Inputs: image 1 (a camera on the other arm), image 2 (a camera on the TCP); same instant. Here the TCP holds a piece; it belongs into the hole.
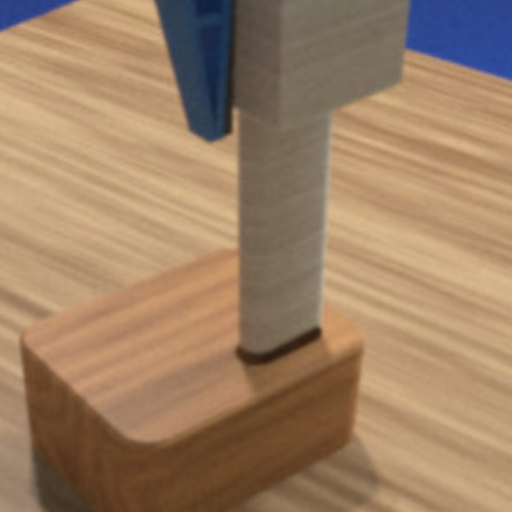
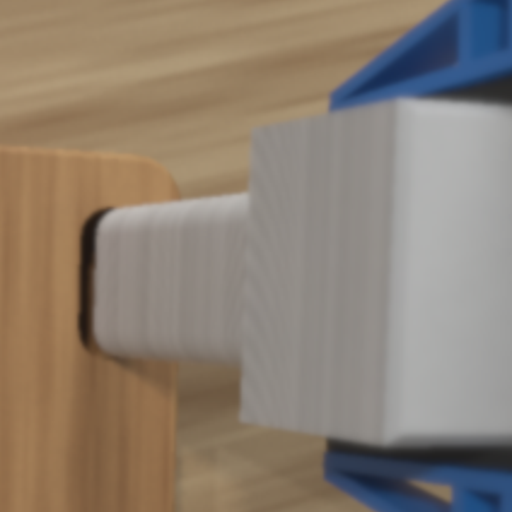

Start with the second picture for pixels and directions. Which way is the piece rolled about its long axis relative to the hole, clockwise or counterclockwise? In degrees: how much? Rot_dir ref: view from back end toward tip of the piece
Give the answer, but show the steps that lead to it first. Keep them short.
Across its tip, its midline runs from (120, 355) to (124, 209)
Matched to the hole, that would run from (119, 355) to (125, 209)
So it's rolled about 1° counterclockwise
=> Counterclockwise, 1°
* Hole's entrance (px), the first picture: (279, 341)
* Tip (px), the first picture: (280, 328)
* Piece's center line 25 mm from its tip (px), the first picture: (283, 221)
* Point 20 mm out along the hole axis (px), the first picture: (284, 257)
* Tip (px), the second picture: (122, 282)
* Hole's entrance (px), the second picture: (109, 283)
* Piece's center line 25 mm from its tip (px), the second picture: (220, 281)
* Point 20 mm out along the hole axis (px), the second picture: (182, 276)
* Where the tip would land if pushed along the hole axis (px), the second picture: (111, 283)
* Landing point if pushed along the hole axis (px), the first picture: (280, 342)

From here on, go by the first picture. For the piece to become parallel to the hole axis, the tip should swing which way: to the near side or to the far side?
Near side

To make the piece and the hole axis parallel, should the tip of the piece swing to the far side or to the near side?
Near side
